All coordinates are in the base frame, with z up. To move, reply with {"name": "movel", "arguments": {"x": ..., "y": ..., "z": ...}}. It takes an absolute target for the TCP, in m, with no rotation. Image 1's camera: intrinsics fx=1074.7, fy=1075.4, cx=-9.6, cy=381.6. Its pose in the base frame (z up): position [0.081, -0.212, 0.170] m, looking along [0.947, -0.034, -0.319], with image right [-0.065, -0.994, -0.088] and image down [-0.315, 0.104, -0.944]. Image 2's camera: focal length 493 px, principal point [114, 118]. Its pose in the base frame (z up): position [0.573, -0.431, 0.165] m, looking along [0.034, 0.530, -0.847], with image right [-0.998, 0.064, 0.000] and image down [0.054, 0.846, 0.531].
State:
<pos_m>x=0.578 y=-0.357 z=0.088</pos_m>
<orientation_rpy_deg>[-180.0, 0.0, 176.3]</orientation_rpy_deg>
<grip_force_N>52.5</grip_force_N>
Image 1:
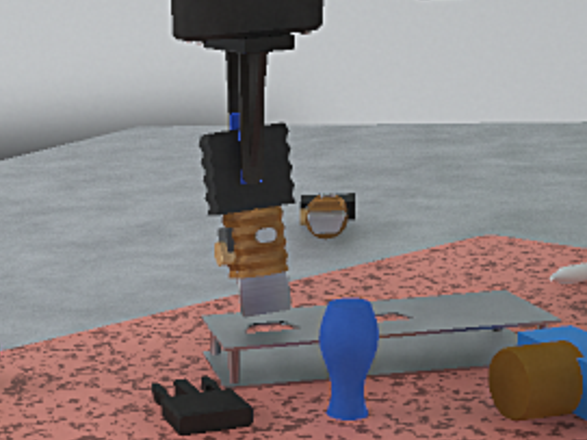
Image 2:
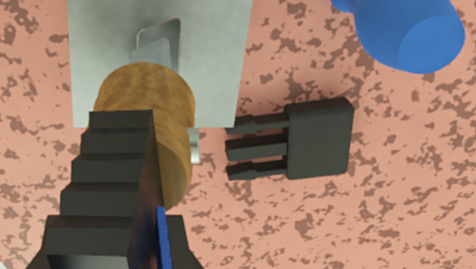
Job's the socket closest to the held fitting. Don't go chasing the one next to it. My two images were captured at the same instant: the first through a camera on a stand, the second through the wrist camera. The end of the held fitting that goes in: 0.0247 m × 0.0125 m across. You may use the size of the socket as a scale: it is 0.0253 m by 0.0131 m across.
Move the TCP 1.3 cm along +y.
{"name": "movel", "arguments": {"x": 0.578, "y": -0.344, "z": 0.088}}
